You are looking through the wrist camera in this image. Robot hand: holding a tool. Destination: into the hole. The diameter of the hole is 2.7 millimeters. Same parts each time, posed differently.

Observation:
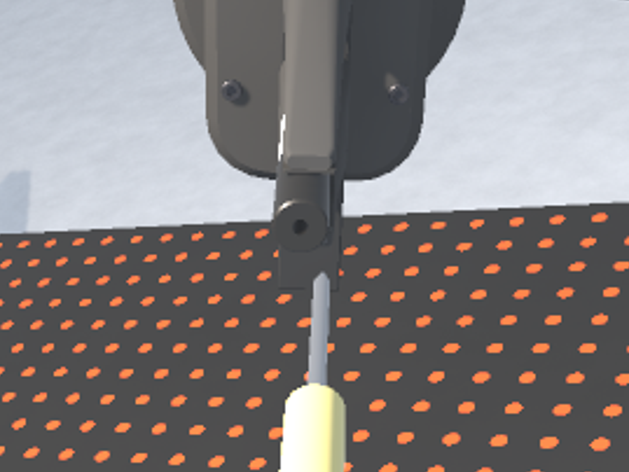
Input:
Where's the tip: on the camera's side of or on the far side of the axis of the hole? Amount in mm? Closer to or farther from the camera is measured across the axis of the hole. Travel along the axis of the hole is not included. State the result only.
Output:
camera's side, 5.9 mm
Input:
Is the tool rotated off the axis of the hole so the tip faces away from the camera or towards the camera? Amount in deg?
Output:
0 degrees
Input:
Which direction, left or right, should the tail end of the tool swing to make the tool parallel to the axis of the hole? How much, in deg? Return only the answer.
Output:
right, 1 degree
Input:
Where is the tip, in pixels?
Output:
(322,272)
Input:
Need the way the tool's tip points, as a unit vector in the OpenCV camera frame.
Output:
[0.07, -0.57, 0.82]
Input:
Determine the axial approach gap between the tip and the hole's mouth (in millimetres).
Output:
28.9 mm

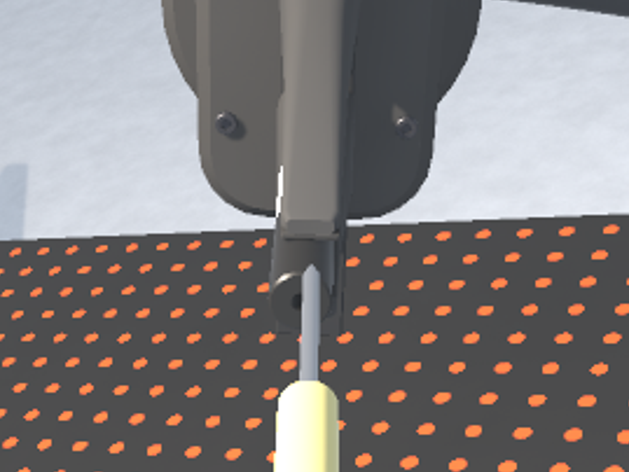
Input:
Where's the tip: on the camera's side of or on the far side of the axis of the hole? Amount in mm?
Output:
camera's side, 6.0 mm
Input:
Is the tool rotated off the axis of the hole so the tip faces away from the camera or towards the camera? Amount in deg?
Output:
0 degrees
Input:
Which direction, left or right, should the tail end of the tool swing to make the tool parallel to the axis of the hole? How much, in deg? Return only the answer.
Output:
0 degrees
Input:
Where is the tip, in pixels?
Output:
(311,265)
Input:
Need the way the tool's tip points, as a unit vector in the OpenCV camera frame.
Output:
[0.05, -0.58, 0.81]
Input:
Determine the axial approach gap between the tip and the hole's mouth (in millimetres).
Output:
0.2 mm

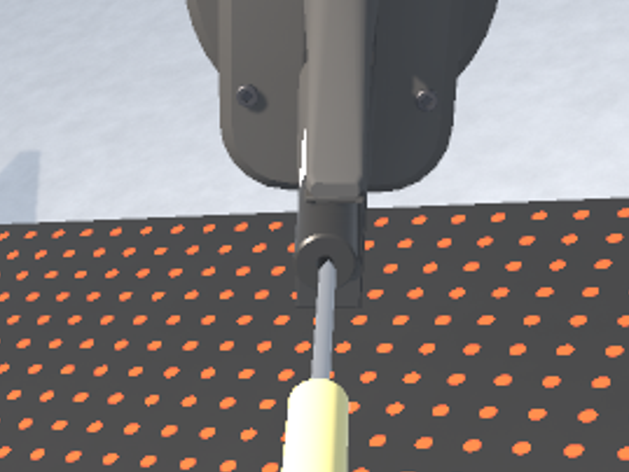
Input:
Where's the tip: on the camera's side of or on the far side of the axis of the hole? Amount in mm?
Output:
camera's side, 3.1 mm
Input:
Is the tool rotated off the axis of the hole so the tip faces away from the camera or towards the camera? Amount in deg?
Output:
towards, 1 degree
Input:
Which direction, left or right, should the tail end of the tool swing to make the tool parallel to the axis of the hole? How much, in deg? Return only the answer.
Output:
right, 1 degree
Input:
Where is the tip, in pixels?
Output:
(328,261)
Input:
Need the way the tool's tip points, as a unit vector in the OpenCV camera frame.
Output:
[0.07, -0.59, 0.80]
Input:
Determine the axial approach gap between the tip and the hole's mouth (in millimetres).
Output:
5.6 mm

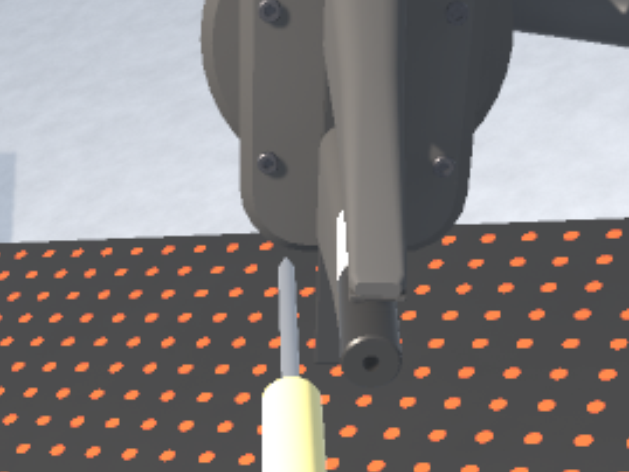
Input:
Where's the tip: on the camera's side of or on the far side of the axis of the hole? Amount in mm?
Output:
camera's side, 19.4 mm
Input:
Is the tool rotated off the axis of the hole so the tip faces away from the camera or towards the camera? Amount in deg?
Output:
towards, 1 degree
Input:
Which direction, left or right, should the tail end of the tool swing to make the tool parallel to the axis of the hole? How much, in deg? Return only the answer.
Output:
left, 2 degrees
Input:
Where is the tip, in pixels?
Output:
(286,258)
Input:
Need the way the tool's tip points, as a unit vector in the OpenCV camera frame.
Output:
[0.00, -0.59, 0.80]
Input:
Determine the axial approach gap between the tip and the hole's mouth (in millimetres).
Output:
3.5 mm

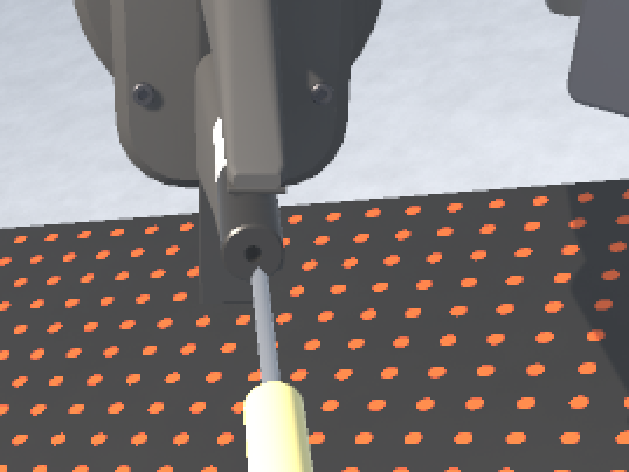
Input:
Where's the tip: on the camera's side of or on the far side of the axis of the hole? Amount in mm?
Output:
camera's side, 1.0 mm
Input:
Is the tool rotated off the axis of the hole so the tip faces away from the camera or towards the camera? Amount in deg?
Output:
0 degrees
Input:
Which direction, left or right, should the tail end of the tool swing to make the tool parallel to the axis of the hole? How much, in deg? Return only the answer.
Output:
0 degrees
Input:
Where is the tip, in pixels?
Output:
(258,268)
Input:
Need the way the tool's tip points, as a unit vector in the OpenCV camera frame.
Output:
[-0.04, -0.58, 0.82]
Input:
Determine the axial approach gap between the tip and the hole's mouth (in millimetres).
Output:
6.7 mm

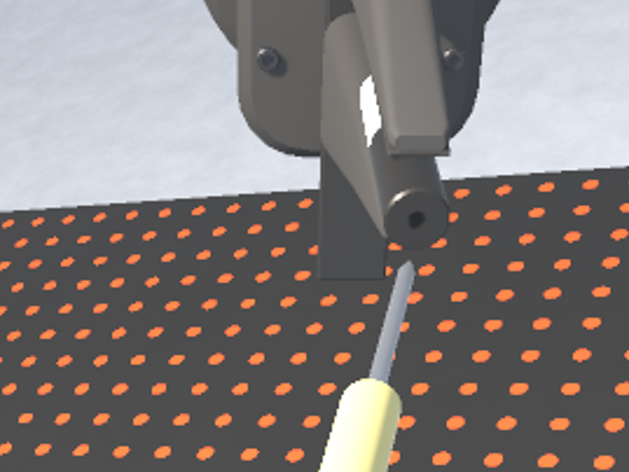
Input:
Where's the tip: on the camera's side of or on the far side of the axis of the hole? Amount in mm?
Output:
far side, 5.7 mm
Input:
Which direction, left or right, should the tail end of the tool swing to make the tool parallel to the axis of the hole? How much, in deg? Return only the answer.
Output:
right, 12 degrees
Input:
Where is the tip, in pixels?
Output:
(409,261)
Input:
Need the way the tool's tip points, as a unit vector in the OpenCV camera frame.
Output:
[0.21, -0.59, 0.78]
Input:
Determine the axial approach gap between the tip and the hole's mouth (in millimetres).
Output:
0.2 mm

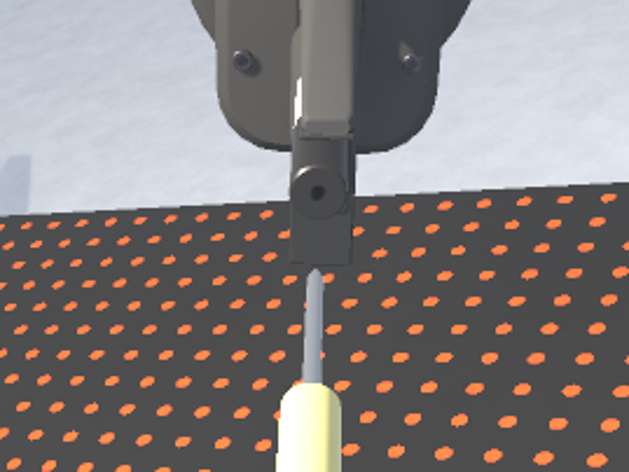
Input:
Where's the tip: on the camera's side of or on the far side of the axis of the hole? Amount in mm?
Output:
0.0 mm
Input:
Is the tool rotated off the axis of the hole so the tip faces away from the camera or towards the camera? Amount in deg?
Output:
0 degrees
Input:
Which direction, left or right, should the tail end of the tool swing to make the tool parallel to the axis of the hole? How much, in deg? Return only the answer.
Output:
0 degrees
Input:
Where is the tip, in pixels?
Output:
(315,269)
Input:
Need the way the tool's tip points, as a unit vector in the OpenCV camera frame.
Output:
[0.05, -0.58, 0.82]
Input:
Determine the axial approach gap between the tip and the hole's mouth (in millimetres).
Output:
26.9 mm

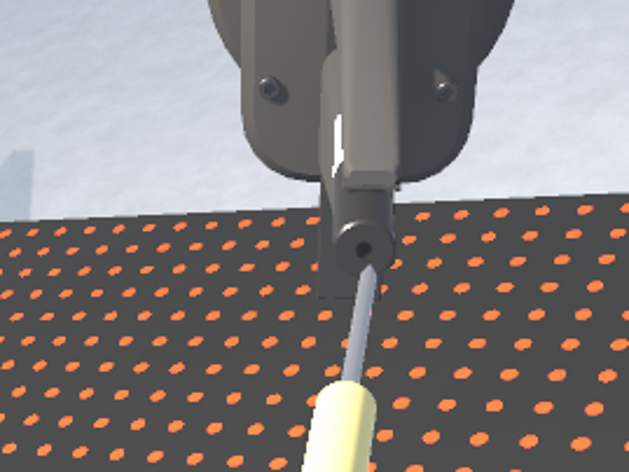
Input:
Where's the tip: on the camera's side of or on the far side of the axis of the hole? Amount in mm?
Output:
camera's side, 2.2 mm
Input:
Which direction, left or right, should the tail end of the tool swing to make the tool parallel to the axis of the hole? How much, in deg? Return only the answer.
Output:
right, 5 degrees
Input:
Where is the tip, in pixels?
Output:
(370,265)
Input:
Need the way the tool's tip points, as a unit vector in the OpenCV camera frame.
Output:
[0.15, -0.58, 0.80]
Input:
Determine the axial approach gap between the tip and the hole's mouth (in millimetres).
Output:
9.6 mm
